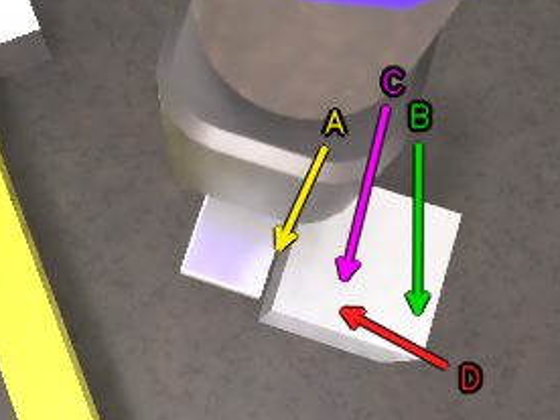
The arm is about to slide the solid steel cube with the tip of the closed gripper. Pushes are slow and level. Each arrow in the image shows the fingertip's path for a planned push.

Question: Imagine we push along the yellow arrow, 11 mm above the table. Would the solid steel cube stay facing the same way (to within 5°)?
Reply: No.

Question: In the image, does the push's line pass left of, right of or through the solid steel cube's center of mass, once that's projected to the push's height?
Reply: Left of it

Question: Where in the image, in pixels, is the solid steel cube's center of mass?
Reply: (351, 272)

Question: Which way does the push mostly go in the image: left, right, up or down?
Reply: down
